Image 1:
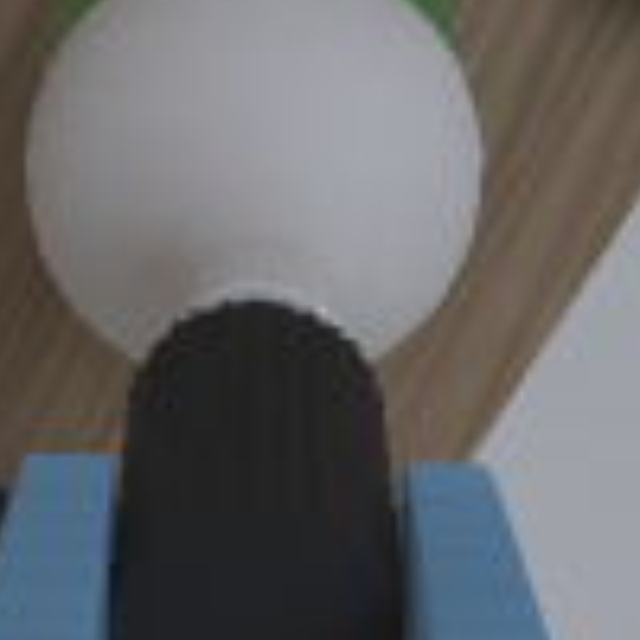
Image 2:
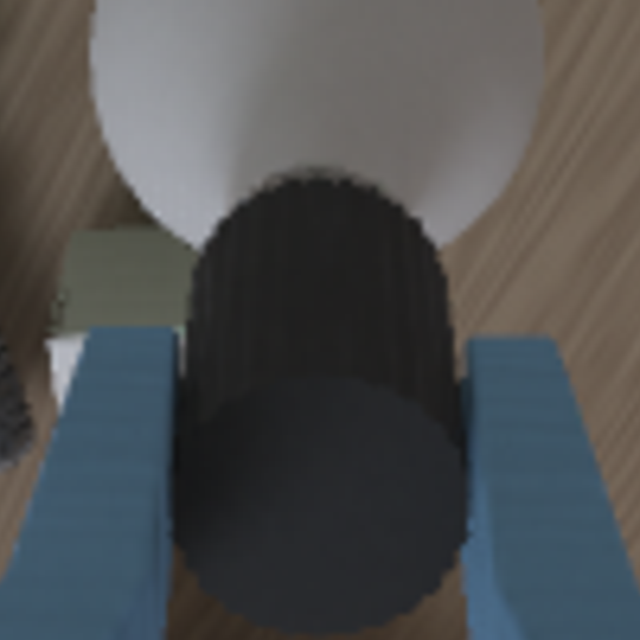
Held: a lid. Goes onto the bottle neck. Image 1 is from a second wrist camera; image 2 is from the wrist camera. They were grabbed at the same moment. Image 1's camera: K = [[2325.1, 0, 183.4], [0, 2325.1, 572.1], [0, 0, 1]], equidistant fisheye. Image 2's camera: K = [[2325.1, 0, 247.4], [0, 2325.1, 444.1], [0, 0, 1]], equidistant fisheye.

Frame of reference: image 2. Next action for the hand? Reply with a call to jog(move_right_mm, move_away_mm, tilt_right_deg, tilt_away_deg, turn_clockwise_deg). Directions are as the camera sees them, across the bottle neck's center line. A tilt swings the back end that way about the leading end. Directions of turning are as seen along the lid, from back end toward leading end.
jog(0.0, 0.0, 0, 0, 0)
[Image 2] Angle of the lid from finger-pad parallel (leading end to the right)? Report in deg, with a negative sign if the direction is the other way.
0
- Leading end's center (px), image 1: x=255, y=417
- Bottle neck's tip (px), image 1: x=255, y=373
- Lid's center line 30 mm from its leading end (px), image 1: x=255, y=625
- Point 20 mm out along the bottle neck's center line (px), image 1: x=255, y=493
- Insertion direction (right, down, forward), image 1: [0.03, -0.50, 0.86]
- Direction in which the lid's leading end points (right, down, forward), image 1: [0.03, -0.50, 0.86]
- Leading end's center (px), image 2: x=319, y=295
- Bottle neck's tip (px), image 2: x=318, y=253
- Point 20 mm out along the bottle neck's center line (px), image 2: x=319, y=368
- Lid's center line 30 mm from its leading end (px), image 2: x=320, y=494
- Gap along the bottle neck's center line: 7.8 mm
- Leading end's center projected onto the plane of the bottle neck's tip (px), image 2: x=318, y=253
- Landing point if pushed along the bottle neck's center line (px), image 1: x=255, y=373
